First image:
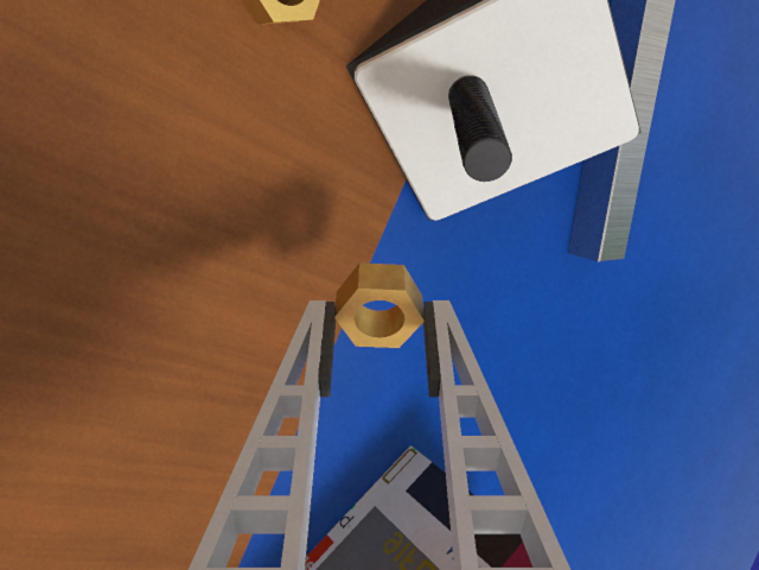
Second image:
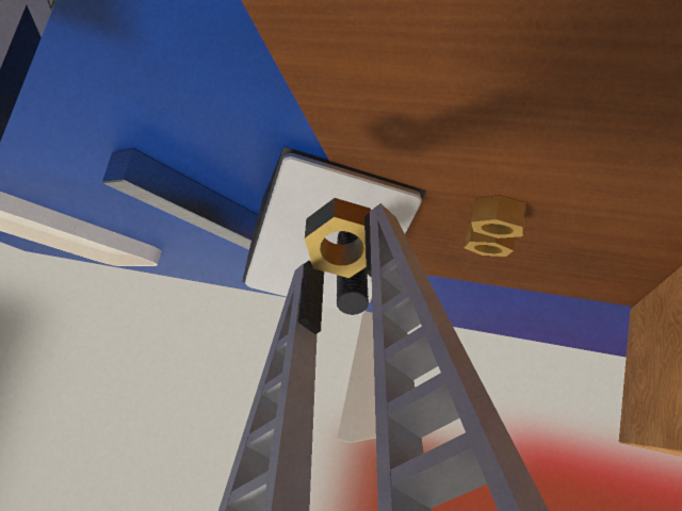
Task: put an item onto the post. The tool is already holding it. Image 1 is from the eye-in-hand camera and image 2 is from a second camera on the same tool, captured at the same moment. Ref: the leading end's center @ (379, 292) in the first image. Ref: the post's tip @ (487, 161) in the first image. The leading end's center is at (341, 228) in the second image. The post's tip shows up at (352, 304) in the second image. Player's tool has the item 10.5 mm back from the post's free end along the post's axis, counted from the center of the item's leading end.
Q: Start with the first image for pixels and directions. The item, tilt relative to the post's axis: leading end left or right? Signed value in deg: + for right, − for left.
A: 0.0
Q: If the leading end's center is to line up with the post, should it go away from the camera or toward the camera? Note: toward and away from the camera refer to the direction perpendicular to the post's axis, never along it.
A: toward
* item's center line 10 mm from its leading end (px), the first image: (379, 318)
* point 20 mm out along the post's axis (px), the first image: (500, 206)
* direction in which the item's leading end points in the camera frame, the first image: [0.00, -0.63, 0.77]
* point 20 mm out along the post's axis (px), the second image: (353, 345)
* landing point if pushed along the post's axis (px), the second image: (341, 208)
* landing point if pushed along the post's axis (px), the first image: (379, 267)
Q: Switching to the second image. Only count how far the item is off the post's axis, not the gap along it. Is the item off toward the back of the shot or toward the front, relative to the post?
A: Toward the front
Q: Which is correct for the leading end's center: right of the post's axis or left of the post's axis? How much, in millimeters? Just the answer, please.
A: left, 3 mm
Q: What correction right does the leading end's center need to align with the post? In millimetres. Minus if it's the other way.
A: 3
